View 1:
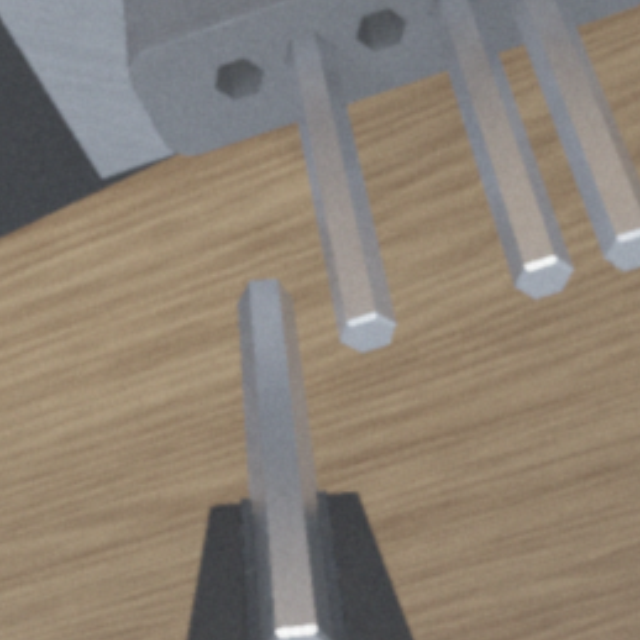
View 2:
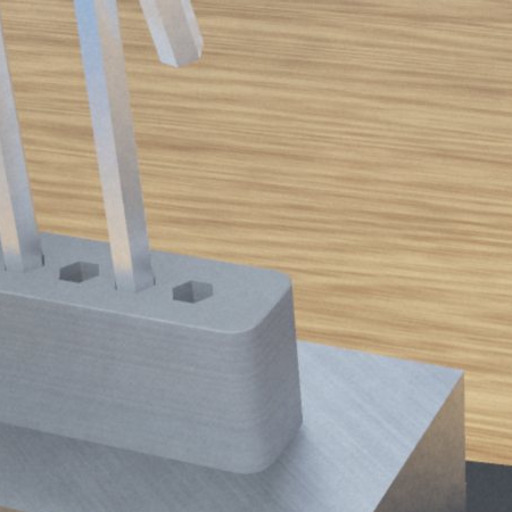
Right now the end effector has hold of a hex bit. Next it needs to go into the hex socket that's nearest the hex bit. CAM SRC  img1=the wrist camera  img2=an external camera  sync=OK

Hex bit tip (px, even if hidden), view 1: (265, 299)
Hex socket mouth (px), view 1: (239, 79)
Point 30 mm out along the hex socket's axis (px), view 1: (255, 184)
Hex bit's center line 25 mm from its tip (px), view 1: (272, 380)
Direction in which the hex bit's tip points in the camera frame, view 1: [-0.10, -0.59, 0.80]
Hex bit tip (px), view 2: (183, 54)
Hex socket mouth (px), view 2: (192, 291)
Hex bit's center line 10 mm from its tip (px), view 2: (169, 14)
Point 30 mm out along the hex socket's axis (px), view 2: (178, 169)
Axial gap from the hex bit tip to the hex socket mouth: 54.5 mm
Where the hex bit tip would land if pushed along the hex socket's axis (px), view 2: (209, 285)
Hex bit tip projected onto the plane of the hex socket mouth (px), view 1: (234, 96)
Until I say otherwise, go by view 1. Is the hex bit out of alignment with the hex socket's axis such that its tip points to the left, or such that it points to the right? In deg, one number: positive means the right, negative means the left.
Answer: 2
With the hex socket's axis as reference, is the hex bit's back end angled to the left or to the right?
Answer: Left
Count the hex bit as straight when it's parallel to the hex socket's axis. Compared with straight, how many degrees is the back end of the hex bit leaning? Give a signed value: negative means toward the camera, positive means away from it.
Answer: -17°
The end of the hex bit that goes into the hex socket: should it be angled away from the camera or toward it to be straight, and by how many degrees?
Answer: Toward the camera, 17°
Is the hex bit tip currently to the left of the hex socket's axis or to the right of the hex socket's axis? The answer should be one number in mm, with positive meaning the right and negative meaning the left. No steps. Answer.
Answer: -1.5
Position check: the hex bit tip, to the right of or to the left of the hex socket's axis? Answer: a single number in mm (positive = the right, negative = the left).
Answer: -1.5
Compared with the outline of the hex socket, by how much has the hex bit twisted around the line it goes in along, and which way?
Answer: Clockwise, 16°.
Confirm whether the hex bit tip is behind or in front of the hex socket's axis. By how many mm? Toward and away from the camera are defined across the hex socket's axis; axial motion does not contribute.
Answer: 4.0 mm behind
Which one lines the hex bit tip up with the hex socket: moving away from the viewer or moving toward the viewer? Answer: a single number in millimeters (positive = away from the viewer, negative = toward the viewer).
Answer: -4.0
